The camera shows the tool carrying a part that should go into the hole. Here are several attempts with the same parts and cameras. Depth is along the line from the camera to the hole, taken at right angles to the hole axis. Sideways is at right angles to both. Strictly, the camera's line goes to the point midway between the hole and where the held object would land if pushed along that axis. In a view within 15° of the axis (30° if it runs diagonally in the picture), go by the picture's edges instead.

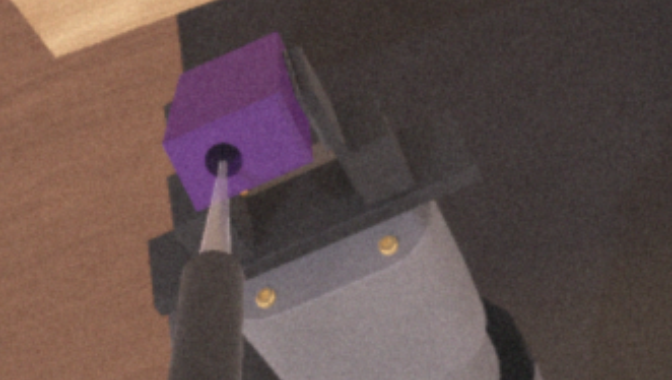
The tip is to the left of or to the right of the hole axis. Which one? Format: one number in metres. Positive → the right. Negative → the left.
-0.0001
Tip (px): (223, 163)
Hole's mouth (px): (223, 160)

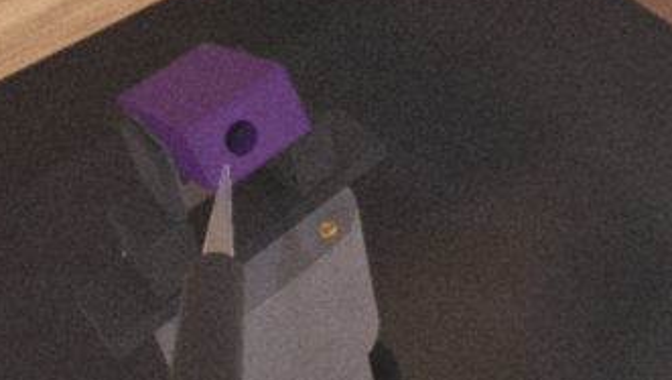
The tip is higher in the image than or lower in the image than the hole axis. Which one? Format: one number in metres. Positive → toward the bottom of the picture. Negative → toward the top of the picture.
+0.0067
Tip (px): (226, 166)
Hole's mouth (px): (241, 138)

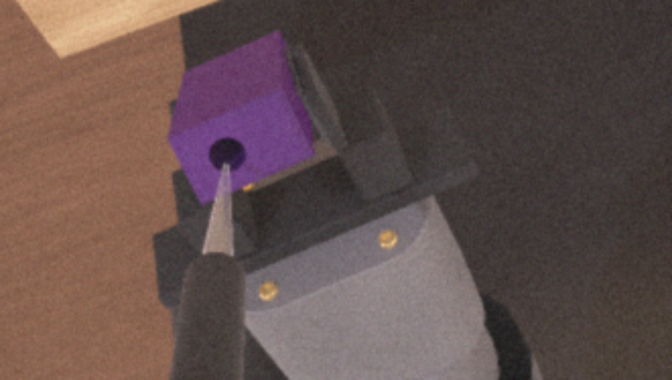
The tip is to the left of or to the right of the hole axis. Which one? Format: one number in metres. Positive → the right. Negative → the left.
0.0000
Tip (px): (226, 166)
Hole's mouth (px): (227, 154)

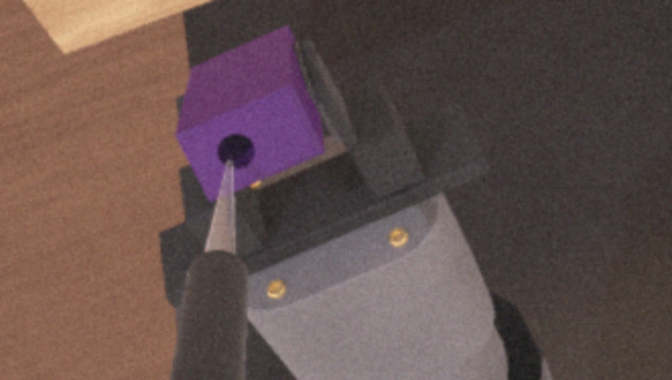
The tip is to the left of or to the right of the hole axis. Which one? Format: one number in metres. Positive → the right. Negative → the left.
-0.0011
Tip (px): (229, 162)
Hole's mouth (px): (236, 151)

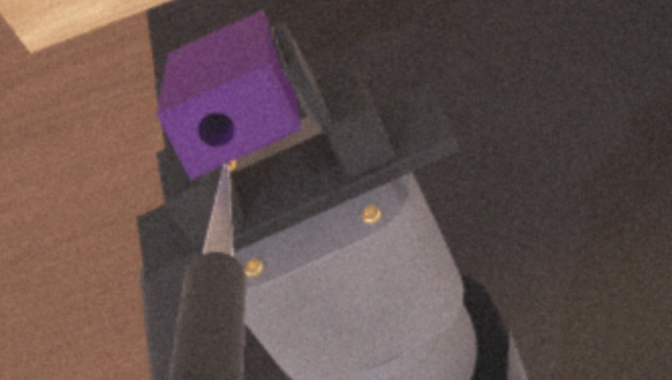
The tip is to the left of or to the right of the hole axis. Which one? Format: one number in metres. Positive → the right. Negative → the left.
+0.0023
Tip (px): (226, 166)
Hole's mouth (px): (216, 129)
